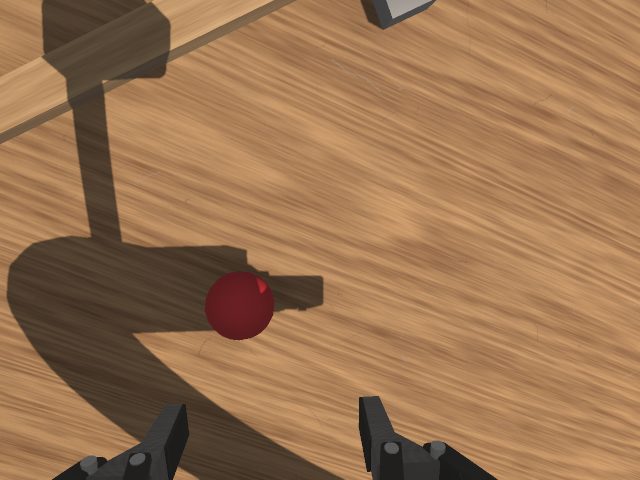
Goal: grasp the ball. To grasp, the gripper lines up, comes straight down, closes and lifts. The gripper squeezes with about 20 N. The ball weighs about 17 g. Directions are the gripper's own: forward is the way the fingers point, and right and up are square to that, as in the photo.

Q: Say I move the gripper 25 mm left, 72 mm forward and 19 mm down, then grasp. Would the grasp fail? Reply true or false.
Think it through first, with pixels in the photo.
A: Open fingertips: (179, 363) and (297, 358)
Their height above the table: 24 mm
Way in: clear.
Between the pads: nothing. They close 7 mm to the side of it.
Answer: true

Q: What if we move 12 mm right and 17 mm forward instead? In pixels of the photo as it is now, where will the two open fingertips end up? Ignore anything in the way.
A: (226, 390) and (381, 384)

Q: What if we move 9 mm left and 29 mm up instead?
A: (156, 353) and (336, 347)

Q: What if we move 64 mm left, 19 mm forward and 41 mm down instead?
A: (66, 473) and (214, 466)

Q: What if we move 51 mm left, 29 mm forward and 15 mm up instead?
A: (84, 350) and (237, 345)

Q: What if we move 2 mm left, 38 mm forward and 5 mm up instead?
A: (203, 355) and (344, 350)

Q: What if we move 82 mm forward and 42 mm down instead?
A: (231, 384) and (341, 380)

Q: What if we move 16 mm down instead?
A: (191, 453) and (358, 446)

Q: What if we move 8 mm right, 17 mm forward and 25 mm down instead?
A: (222, 439) and (371, 433)
